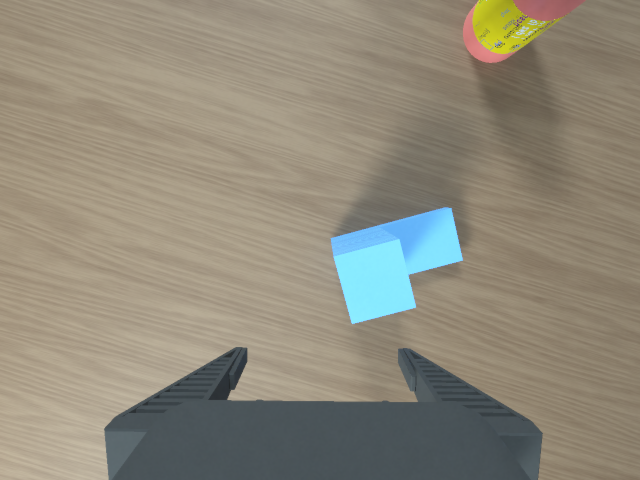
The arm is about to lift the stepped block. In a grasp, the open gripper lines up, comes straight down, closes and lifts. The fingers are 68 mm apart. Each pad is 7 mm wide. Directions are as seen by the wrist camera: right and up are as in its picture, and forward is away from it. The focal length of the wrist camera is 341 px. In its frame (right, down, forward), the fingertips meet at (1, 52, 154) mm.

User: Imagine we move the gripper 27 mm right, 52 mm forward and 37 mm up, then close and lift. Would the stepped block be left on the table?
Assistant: No.
